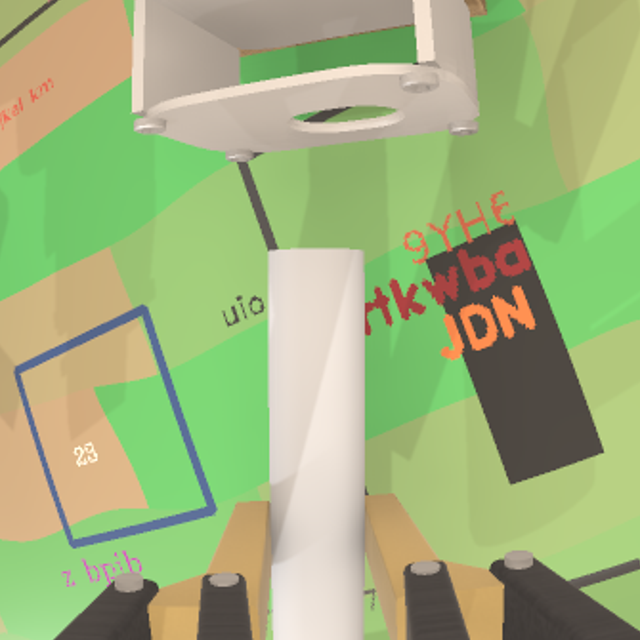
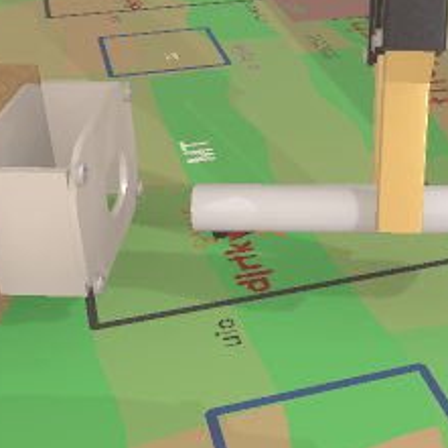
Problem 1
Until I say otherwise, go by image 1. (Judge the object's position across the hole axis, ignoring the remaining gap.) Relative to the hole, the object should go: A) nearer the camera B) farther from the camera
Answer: A

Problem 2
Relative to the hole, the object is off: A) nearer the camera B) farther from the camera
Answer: B

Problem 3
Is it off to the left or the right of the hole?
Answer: left

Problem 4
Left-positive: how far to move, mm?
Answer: -7.3 mm

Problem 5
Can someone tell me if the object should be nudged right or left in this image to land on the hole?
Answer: It should be nudged right.

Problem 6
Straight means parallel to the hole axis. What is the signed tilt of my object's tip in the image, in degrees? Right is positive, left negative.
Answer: 2°

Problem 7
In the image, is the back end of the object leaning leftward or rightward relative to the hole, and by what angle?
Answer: Leftward, 2°
